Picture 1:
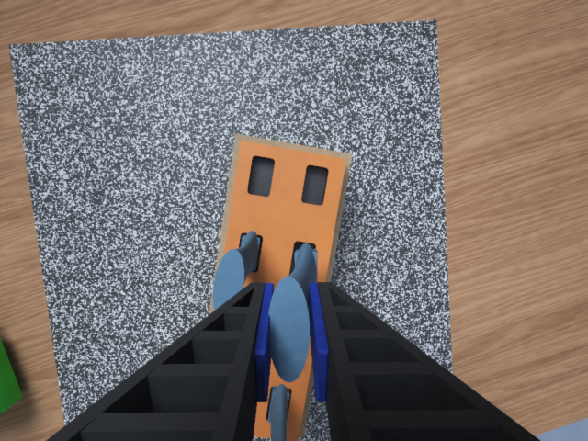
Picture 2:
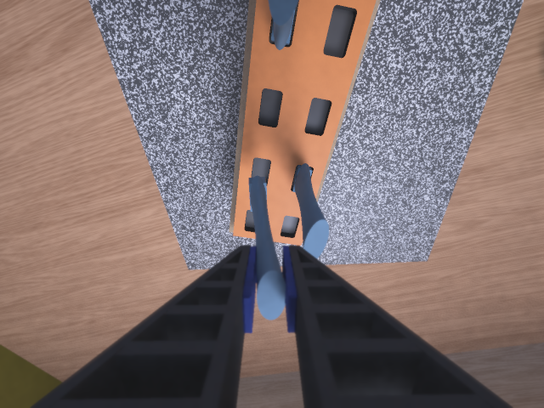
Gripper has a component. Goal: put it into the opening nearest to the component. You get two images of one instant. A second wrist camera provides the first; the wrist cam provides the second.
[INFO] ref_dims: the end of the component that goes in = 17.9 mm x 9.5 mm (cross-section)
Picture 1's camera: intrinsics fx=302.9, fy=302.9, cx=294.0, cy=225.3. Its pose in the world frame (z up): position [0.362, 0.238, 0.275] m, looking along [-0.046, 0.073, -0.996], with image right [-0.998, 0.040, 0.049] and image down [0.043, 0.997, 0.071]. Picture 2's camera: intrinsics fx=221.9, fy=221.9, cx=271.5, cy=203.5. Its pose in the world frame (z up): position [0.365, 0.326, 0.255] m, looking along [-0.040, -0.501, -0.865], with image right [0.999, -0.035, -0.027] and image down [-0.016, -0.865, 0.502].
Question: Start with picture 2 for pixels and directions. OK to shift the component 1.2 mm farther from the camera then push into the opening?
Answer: Not yet. That move goes the wrong way. Tilt the component's tail end 8° left, pivoting on its tip. Twist it 10° clockwise, as seen from its tail end. Shift the component 1.2 mm closer to the camera. Then push it straight in.
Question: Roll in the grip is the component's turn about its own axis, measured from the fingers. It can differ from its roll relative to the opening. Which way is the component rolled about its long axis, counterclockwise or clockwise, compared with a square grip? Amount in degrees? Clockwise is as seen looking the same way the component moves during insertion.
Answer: 0°
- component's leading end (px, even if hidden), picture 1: [306, 268]
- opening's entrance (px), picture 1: [302, 260]
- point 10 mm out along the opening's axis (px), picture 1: [304, 264]
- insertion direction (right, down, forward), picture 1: [-0.05, -0.07, 1.00]
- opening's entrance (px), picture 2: [260, 172]
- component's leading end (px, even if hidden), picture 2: [257, 190]
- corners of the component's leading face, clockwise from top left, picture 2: [248, 177], [264, 176], [265, 202], [250, 203]
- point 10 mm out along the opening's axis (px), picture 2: [259, 178]
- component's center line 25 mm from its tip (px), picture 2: [260, 213]
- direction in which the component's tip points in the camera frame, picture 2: [-0.12, -0.51, 0.85]
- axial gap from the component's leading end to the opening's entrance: 24.5 mm
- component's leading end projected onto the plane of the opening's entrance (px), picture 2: [260, 174]
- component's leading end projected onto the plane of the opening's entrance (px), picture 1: [302, 258]
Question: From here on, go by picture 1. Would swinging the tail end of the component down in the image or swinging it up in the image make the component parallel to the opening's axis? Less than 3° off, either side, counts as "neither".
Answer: neither
